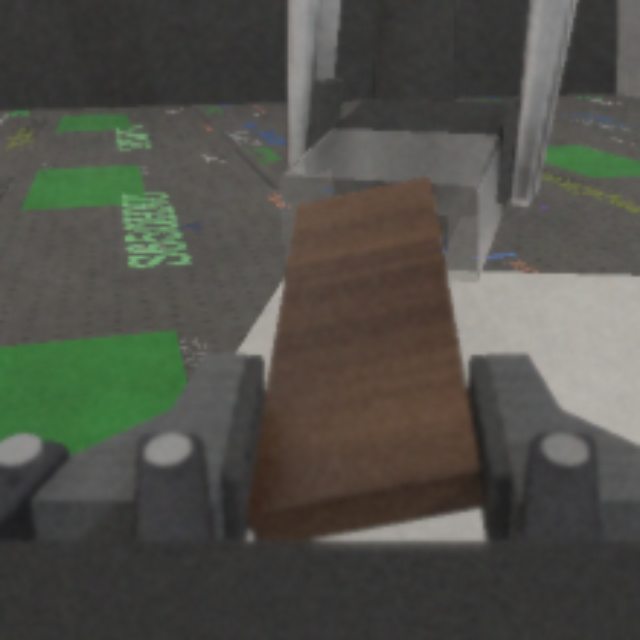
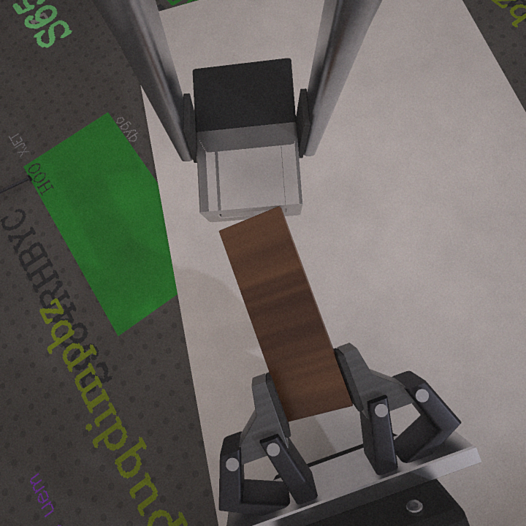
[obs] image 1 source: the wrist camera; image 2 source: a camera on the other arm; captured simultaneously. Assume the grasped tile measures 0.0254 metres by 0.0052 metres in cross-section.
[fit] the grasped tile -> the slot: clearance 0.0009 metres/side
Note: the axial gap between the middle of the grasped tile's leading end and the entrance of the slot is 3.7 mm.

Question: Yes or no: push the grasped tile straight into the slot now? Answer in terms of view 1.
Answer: No. Swing the grasped tile's back end 16 degrees to the left and 3 degrees toward the top of the picture, pivoting on its tip. Twist it 10 degrees clockwise, as seen from its back end. Shift the grasped tile 1.0 mm to the right and 6.7 mm toward the bottom of the picture. Then slide it straight in.

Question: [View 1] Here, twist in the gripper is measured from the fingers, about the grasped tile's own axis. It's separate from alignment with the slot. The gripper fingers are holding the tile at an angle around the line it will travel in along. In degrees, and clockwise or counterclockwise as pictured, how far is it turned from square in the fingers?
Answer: 13 degrees, counterclockwise

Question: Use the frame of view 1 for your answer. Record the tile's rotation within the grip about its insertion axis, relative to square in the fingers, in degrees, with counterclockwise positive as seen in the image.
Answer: +13°
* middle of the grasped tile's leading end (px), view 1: (366, 202)
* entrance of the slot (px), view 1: (376, 228)
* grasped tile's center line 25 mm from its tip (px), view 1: (366, 267)
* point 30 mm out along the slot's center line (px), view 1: (327, 300)
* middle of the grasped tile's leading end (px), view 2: (249, 219)
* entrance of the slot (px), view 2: (252, 213)
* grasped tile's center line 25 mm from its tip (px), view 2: (271, 280)
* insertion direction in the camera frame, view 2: [-0.07, -0.99, 0.09]
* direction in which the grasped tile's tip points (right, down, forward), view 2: [-0.34, -0.94, 0.05]
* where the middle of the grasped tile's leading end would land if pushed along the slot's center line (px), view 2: (249, 209)
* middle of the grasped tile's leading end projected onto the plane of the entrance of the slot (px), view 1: (371, 195)
